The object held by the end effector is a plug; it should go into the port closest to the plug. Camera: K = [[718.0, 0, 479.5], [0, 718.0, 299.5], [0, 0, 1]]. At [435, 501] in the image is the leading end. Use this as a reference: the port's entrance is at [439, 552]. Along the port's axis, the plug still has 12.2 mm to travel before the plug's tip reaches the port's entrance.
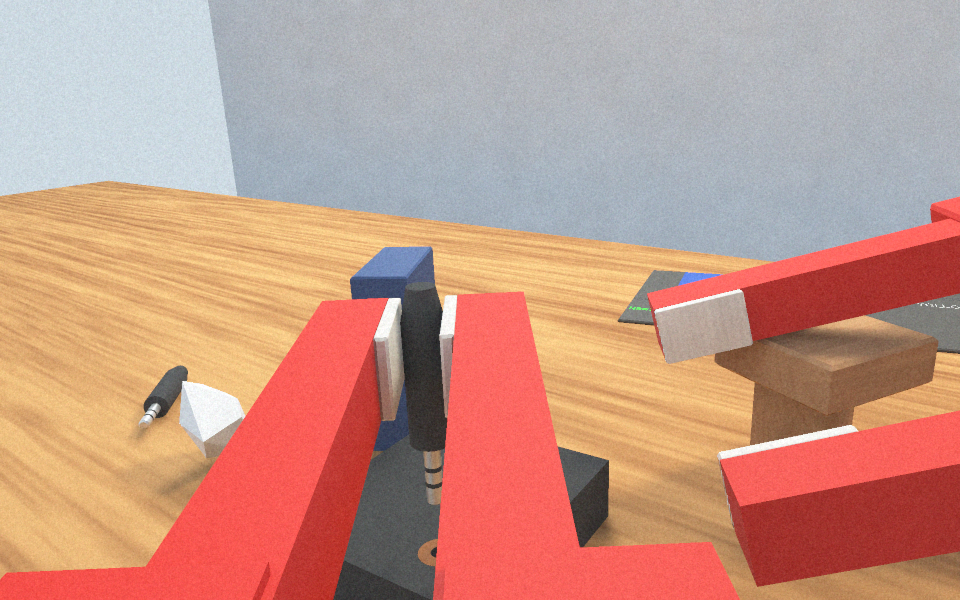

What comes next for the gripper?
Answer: It's lined up and straight, so push it straight in.
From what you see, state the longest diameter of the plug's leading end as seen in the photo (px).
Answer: 12
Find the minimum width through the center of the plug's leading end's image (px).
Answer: 7
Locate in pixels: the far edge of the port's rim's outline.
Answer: [438, 546]
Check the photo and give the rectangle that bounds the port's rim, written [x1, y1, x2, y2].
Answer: [430, 546, 448, 557]
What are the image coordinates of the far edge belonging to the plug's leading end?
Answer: [435, 498]
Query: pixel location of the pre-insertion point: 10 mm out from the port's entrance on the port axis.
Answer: [436, 511]
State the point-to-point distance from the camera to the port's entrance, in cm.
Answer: 16.0 cm
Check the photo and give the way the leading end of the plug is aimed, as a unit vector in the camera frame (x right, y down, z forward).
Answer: [0.04, 0.95, 0.30]
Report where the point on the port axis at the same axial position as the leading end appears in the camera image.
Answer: [435, 501]
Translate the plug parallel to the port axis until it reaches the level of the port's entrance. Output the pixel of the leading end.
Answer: [439, 552]
